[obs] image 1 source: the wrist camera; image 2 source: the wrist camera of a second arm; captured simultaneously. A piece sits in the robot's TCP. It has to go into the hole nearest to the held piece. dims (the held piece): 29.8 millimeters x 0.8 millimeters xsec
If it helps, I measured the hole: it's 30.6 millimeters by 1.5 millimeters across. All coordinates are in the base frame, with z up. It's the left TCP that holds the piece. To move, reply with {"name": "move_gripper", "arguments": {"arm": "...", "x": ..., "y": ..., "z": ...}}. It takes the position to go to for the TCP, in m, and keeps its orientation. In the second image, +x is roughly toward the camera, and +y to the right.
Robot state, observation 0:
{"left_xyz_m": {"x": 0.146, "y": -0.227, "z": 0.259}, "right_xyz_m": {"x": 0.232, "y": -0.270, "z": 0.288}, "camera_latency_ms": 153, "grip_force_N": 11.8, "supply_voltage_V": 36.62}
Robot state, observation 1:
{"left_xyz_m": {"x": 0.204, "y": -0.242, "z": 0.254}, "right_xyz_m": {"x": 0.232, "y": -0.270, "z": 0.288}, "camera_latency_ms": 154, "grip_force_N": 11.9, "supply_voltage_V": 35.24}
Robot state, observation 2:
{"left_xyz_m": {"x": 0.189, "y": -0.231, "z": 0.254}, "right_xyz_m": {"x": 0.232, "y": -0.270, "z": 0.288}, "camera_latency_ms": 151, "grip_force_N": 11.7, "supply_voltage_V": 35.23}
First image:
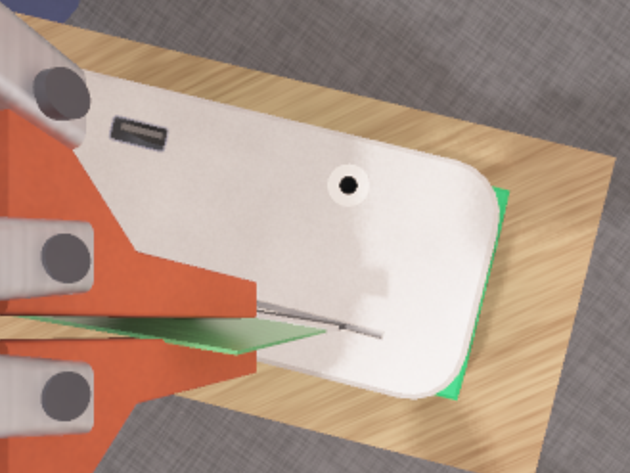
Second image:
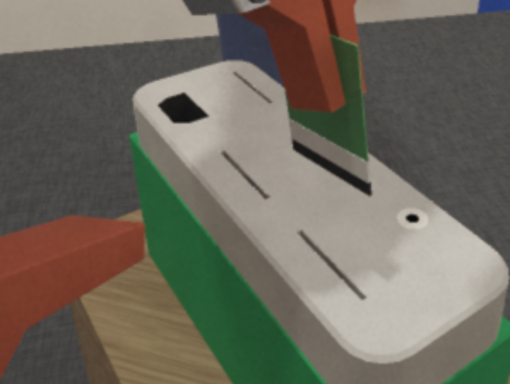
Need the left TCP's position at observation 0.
{"x": 0.146, "y": -0.227, "z": 0.259}
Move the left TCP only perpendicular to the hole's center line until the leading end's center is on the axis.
{"name": "move_gripper", "arguments": {"arm": "left", "x": 0.191, "y": -0.231, "z": 0.254}}
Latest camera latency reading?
151 ms
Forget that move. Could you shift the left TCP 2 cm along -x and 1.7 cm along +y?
{"name": "move_gripper", "arguments": {"arm": "left", "x": 0.169, "y": -0.214, "z": 0.254}}
